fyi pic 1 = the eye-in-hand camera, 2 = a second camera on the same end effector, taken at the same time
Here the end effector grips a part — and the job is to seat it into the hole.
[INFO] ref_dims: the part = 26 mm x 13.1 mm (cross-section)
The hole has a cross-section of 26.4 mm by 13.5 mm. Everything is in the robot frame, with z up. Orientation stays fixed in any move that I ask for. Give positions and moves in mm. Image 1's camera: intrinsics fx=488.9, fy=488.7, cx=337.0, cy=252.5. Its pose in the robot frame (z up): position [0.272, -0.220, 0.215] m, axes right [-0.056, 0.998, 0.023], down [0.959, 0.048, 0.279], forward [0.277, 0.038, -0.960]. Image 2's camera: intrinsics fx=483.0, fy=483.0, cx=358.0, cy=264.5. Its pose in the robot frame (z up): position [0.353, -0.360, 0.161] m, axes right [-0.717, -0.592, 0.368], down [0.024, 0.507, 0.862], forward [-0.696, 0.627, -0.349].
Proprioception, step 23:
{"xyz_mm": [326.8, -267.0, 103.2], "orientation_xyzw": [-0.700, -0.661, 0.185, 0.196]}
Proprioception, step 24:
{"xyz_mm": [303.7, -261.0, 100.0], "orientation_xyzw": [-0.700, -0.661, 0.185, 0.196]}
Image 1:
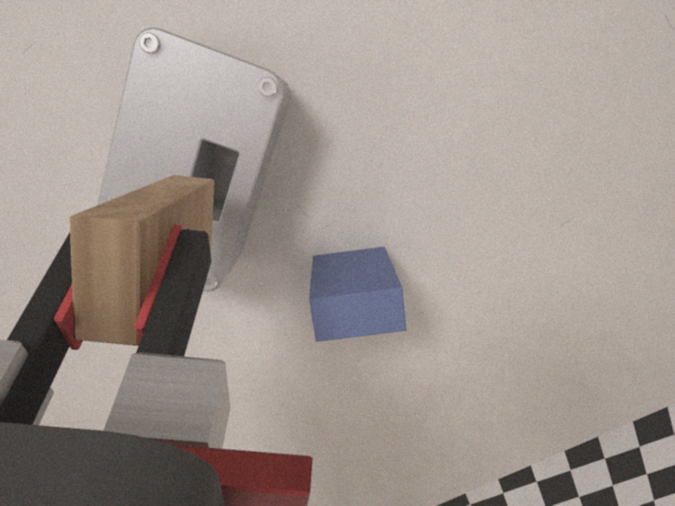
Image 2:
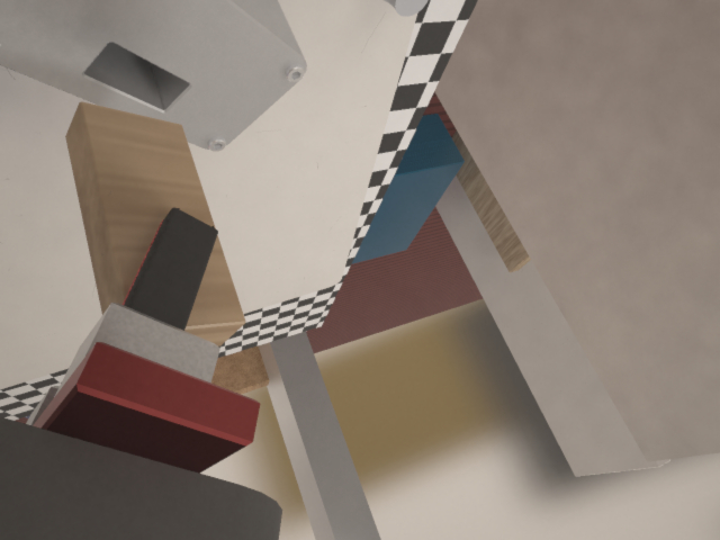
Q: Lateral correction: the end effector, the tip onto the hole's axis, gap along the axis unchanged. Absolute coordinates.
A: [295.3, -260.0, 100.0]
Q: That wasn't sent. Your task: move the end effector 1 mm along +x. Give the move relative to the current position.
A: [1.0, 0.0, 0.0]
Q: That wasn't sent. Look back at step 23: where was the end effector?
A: [326.8, -267.0, 103.2]
